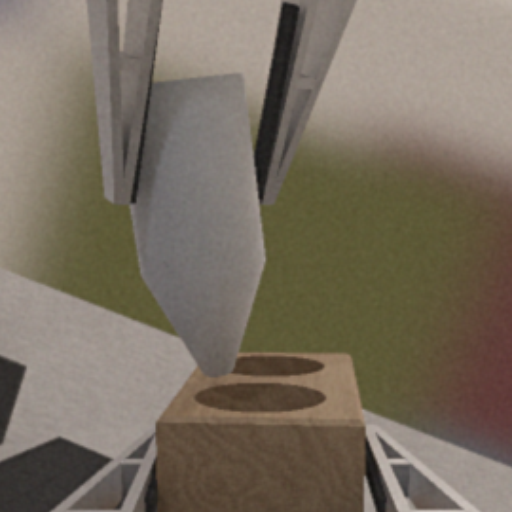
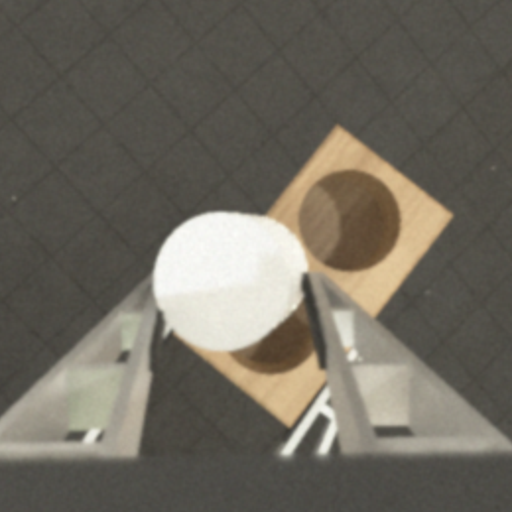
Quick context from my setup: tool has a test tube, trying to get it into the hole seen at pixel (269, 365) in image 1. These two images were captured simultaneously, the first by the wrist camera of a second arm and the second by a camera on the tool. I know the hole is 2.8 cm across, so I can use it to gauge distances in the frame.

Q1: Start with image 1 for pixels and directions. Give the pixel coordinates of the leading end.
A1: (218, 371)

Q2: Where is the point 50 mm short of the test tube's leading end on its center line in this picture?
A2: (186, 144)

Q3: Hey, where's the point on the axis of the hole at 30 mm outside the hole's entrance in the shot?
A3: (270, 245)

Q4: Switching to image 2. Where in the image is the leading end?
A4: (265, 267)

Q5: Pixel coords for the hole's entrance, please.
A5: (349, 220)

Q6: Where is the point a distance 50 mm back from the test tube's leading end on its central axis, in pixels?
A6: (232, 277)

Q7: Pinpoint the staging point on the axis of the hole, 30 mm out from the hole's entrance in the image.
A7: (366, 213)

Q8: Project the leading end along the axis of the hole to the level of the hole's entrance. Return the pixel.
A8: (265, 267)

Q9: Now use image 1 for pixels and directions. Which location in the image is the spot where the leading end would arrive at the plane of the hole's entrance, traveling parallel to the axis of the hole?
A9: (218, 385)

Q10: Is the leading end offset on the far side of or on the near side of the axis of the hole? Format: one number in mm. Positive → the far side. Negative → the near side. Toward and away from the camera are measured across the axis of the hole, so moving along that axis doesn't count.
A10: -23.3

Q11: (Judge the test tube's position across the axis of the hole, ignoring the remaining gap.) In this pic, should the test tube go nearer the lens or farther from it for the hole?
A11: Farther

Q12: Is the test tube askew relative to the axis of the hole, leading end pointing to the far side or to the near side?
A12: far side

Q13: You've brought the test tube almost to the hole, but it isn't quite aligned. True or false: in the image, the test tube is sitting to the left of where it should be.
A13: True

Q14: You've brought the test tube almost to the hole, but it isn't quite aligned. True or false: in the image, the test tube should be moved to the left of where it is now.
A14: False

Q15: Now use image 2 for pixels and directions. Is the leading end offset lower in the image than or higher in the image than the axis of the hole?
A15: lower
